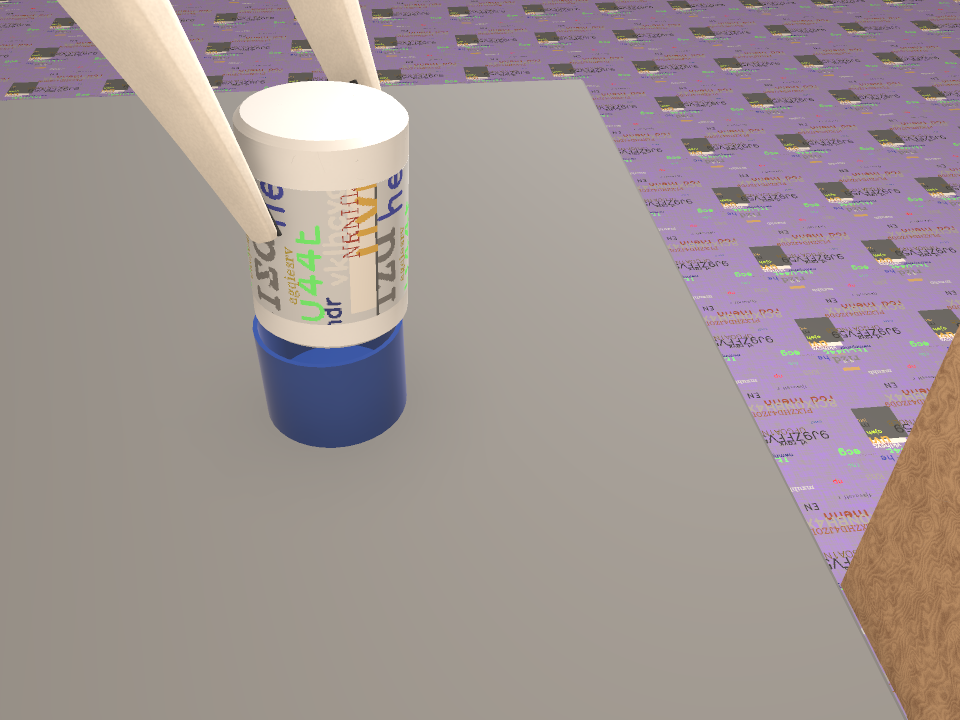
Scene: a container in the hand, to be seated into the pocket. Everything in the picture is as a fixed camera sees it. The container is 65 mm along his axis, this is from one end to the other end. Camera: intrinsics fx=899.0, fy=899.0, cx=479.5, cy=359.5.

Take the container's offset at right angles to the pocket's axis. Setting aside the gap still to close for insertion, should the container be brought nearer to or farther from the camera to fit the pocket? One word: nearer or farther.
farther
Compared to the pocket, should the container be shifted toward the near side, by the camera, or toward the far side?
Toward the far side, 26 mm.
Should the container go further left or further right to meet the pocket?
left
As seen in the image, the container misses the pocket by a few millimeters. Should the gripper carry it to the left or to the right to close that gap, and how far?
To the left, 2 mm
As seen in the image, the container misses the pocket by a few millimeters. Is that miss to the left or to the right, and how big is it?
To the right, 2 mm
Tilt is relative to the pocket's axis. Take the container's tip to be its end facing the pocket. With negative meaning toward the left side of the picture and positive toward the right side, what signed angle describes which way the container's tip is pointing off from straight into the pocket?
-3°
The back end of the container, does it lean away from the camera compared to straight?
Yes
